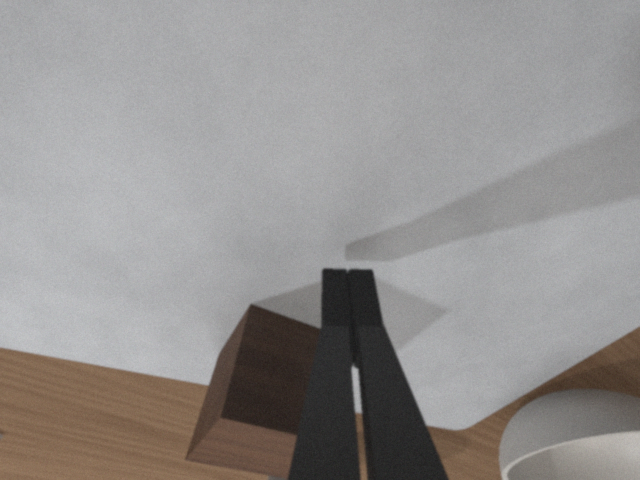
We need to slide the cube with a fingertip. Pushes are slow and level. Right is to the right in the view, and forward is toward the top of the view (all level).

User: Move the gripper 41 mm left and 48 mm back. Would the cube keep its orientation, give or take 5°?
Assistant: No

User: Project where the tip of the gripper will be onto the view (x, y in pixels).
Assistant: [254, 347]

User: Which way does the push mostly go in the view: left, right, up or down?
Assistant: left

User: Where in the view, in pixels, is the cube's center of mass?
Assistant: [270, 391]
